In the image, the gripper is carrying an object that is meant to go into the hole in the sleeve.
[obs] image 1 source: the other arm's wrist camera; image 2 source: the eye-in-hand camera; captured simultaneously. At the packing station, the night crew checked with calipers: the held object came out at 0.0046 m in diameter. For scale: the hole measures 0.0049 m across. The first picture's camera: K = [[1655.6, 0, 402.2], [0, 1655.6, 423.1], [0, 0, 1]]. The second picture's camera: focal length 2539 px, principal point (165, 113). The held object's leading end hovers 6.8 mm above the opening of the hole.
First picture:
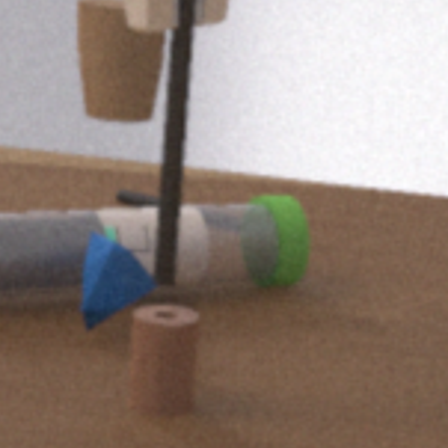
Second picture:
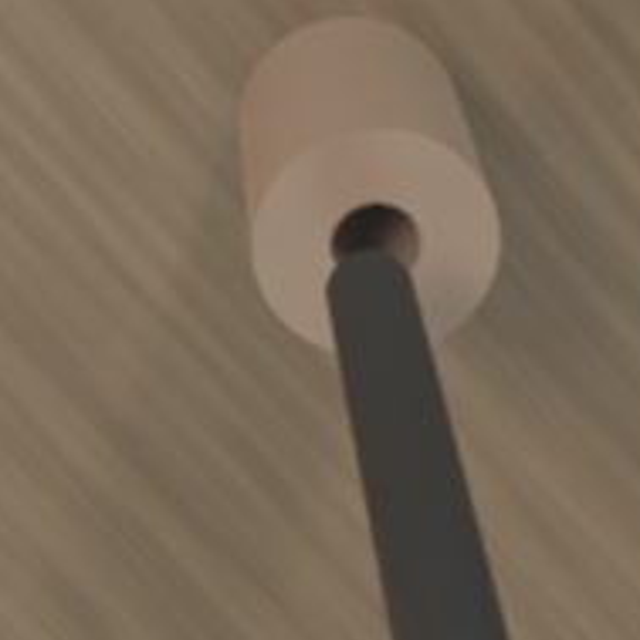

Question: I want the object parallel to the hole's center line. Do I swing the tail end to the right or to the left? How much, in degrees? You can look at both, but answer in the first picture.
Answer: left, 1 deg
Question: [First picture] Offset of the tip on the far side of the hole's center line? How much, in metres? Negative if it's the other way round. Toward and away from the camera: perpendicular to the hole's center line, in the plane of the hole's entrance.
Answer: -0.0005
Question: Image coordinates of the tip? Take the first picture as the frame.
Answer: (163, 283)
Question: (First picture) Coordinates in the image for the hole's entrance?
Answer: (166, 315)
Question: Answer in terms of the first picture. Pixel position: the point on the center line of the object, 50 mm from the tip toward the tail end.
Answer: (182, 32)
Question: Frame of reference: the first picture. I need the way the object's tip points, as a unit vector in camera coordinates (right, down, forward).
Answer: [-0.12, 0.94, 0.33]
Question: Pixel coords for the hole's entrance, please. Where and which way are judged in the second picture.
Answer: (375, 244)
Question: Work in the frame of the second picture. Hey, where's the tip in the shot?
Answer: (369, 290)
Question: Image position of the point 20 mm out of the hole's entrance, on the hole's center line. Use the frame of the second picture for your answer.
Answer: (412, 410)
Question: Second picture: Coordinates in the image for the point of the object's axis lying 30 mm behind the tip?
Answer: (442, 605)
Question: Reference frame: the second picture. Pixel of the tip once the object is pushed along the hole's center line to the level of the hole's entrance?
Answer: (359, 240)
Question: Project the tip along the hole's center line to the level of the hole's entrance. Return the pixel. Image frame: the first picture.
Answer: (162, 315)
